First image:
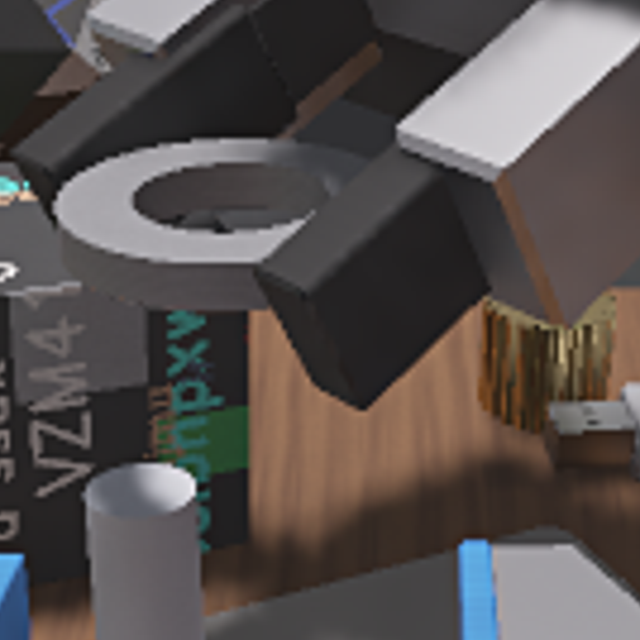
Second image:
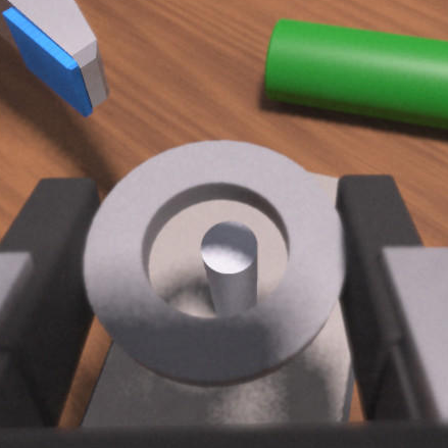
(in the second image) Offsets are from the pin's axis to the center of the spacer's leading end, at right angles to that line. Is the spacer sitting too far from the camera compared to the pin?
No
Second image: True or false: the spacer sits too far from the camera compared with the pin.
False
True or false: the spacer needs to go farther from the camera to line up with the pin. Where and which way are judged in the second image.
True
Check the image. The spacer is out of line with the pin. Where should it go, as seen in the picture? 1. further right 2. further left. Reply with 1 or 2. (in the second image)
1
